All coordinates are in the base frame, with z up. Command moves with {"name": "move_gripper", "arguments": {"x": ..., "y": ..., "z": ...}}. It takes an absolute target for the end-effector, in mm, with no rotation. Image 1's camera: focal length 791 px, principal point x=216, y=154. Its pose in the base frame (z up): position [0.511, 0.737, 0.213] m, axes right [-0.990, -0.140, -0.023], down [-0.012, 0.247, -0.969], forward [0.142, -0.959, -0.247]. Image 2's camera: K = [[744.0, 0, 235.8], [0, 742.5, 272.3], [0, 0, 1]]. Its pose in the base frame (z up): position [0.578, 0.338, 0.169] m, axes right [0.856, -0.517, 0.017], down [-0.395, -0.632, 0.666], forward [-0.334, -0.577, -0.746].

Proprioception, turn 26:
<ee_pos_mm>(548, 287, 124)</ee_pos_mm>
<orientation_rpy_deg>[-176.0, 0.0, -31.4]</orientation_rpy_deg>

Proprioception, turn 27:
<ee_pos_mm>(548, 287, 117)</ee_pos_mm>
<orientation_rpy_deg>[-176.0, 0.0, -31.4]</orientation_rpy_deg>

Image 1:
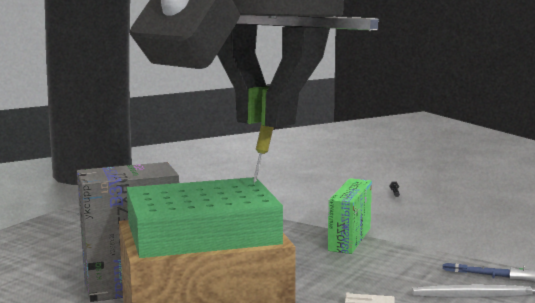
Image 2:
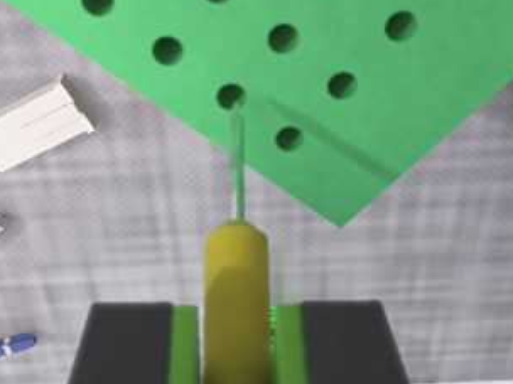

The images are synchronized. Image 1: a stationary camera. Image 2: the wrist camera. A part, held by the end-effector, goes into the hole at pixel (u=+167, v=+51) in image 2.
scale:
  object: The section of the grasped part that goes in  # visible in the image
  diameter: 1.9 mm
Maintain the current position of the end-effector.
{"name": "move_gripper", "arguments": {"x": 548, "y": 287, "z": 117}}

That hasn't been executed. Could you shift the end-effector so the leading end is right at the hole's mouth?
{"name": "move_gripper", "arguments": {"x": 543, "y": 296, "z": 113}}

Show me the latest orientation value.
[-176.0, 0.0, -31.4]
